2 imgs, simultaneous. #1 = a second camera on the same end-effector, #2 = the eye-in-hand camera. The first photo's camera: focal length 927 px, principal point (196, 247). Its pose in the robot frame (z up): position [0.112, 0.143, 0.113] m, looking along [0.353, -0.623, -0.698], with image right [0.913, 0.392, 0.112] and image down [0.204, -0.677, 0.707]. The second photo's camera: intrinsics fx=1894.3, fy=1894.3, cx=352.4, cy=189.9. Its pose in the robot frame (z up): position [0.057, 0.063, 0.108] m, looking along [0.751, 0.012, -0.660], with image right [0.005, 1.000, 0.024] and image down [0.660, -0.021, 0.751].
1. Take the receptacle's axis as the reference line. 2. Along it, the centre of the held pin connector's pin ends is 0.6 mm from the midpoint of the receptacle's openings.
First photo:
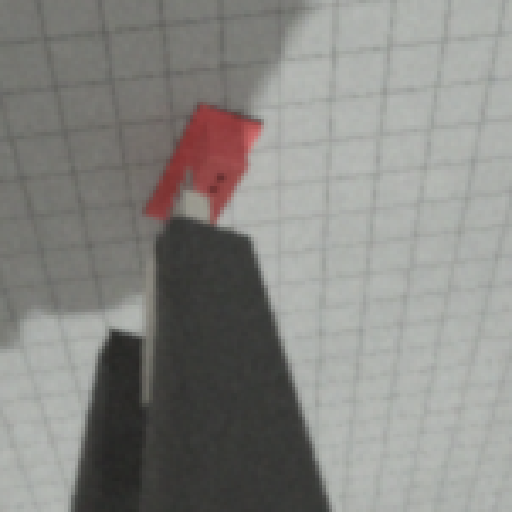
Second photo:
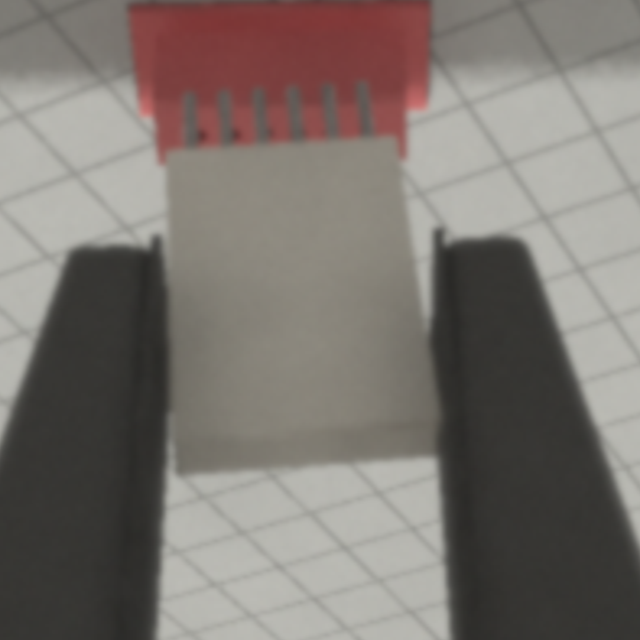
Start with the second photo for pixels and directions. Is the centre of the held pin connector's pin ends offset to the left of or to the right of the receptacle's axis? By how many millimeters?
0 mm

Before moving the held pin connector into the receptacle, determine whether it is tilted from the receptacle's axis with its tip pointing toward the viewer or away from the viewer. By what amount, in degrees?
0°

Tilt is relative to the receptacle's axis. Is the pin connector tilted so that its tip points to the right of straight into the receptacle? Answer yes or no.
no

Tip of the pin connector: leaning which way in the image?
Left

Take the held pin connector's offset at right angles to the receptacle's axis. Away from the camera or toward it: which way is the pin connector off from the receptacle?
toward

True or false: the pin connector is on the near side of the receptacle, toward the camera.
True
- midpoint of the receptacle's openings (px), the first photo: (203, 208)
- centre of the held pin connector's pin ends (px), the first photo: (173, 203)
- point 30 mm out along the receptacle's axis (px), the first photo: (210, 359)
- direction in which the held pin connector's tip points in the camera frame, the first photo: [-0.05, -0.64, 0.77]
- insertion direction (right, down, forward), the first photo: [-0.03, -0.69, 0.73]
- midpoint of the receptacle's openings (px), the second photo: (281, 134)
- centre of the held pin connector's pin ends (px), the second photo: (275, 91)
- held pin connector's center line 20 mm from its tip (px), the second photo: (293, 286)
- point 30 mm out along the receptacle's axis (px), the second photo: (279, 445)
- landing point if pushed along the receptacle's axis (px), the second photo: (275, 86)
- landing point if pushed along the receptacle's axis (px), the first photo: (173, 200)
